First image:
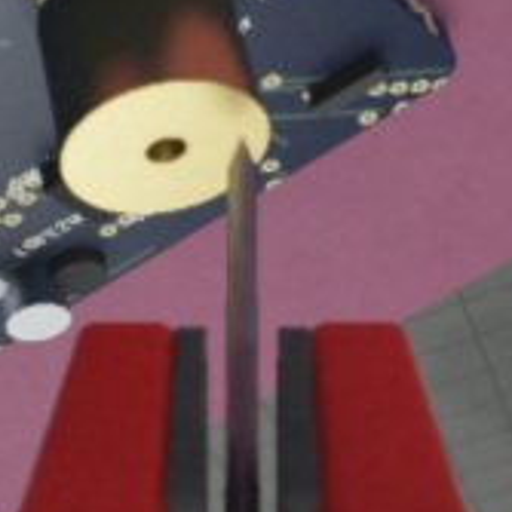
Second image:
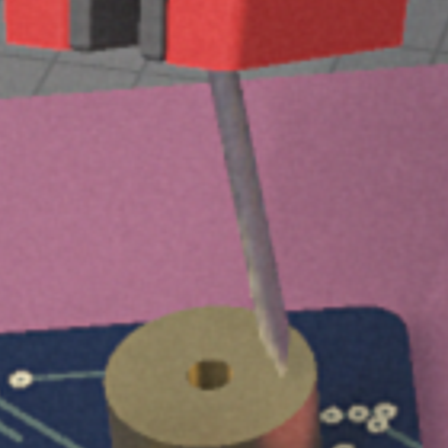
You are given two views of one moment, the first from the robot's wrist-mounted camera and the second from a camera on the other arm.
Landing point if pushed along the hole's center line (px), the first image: [239, 125]
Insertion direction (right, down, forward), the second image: [0.09, 0.80, 0.59]
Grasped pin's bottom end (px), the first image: [242, 136]
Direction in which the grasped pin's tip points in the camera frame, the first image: [0.00, -0.69, 0.72]
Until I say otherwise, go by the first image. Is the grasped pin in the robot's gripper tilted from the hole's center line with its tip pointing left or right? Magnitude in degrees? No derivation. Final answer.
Right, 11°
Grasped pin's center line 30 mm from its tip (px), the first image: [242, 452]
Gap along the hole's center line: 0.12 cm
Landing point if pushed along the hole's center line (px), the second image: [283, 386]
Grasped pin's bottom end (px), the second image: [282, 375]
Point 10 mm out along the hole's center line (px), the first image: [190, 251]
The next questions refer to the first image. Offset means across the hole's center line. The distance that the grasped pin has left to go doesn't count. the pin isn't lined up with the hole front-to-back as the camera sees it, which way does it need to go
back, away from the camera
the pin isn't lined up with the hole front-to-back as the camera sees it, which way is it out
forward, toward the camera
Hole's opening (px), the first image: [166, 150]
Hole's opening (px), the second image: [209, 374]
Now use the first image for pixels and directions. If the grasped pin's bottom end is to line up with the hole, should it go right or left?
Left
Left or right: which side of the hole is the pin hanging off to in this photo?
right
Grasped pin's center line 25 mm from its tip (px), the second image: [226, 91]
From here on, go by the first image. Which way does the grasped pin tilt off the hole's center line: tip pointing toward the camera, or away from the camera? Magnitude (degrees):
Away, 9°
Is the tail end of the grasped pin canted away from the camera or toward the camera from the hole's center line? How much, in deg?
Toward, 9°
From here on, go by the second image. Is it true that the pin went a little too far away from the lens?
No
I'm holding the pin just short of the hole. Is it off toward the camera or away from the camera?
It's off toward the camera.
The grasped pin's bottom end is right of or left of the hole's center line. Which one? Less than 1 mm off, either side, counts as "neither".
Right
